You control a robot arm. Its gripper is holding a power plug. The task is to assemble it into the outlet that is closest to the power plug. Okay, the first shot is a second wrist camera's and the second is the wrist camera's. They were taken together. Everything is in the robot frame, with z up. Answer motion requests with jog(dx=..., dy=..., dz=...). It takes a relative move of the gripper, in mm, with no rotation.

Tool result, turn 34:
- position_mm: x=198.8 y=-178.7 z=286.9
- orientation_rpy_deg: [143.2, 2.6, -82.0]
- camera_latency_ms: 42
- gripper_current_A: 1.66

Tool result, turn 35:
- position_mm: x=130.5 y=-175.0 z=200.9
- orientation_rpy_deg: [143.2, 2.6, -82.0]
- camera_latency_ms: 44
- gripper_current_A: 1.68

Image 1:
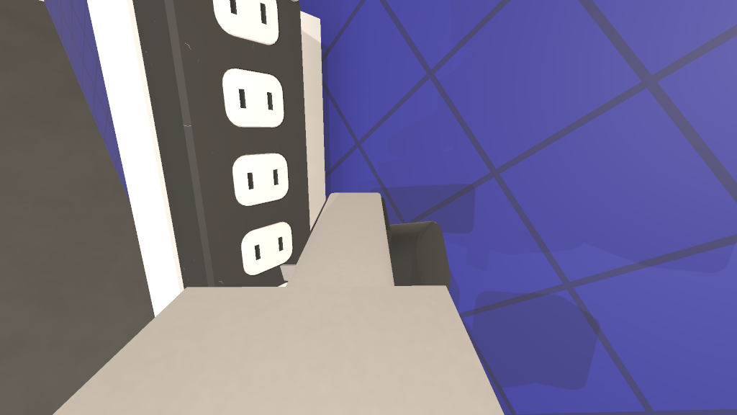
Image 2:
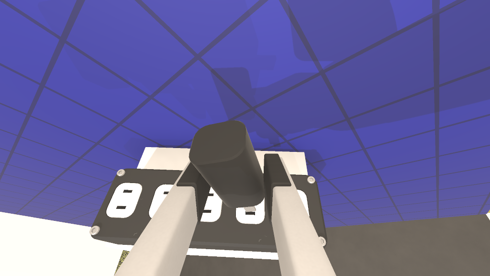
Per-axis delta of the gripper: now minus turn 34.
x=-68.3 y=3.7 z=-86.0
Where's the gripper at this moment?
x=130.5 y=-175.0 z=200.9
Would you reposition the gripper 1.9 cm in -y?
jog(dx=0.0, dy=-19.0, dz=0.0)
